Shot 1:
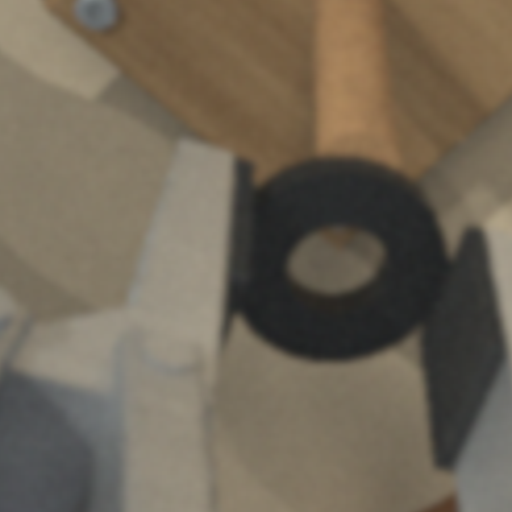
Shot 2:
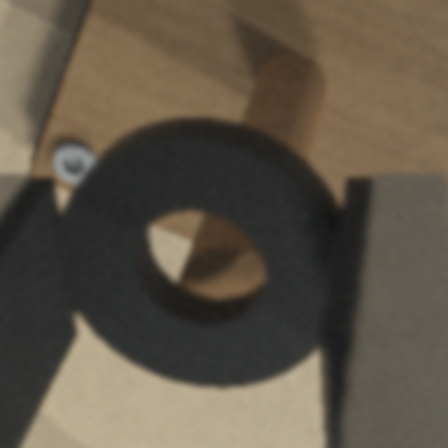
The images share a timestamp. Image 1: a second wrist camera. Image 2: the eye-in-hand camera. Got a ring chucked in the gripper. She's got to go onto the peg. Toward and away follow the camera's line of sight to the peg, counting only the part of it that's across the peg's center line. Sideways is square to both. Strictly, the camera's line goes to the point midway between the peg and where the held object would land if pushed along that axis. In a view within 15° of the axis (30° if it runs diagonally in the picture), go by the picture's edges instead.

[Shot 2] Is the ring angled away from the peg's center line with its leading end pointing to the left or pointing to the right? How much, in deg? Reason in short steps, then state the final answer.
Leading end at [213, 243]
10 mm back along its center line: [180, 308]
If it were straight, that would be at [190, 304]
The difference has a component of 8.8 px to the left
At about 13.12 px/mm, that's 8.8 / 13.12 = 0.7 mm
Its rear end leans asin(0.7 / 10) = 4° that way, so its leading end points to the right
Answer: Right, 4°
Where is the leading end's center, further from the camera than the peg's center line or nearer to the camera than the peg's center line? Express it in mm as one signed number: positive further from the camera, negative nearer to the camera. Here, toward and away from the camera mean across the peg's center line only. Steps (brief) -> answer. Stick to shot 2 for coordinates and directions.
Shot 2: leading end at [213, 243], peg at [227, 291]
Shot 1: leading end at [334, 250], peg at [358, 169]
Let g be the gap along the axis, d the offset away from shot 2's camera, and s the offset to the right in shot 2
s ≈ -2.5 mm
In shot 2 it looks -3.5 mm out along the axis: 0.53 g + 0.85 d + 0.02 s = -3.5
In shot 1 it looks 8.7 mm out along the axis: 0.46 g - 0.65 d - 0.61 s = 8.7
Solving: g = 5.2 mm, d = -7.3 mm
Answer: -7.3
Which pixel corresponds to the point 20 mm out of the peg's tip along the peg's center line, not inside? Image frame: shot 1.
[364, 261]
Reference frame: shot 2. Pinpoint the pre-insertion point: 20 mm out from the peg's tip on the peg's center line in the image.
[184, 425]
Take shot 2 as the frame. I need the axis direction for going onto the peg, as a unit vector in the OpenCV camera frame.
[0.00, -0.42, 0.91]
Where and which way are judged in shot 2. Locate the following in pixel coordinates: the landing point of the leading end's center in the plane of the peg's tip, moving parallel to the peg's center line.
[223, 215]
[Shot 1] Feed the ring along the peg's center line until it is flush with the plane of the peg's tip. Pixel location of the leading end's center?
[333, 227]
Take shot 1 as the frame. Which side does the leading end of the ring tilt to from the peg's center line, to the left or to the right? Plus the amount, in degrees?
Left, 5°
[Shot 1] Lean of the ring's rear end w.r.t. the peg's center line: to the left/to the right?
Right
